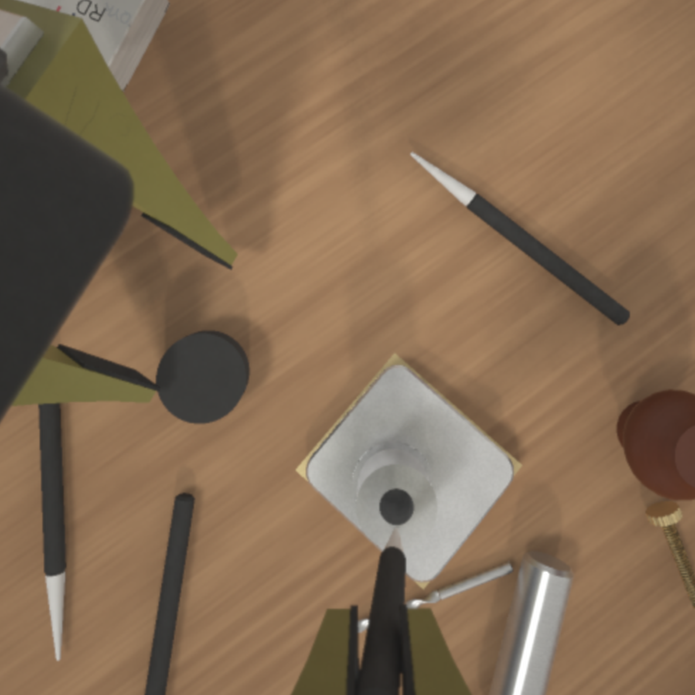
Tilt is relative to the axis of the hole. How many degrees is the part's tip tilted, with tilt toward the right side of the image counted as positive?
4°
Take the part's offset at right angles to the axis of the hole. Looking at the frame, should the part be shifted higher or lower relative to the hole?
Higher
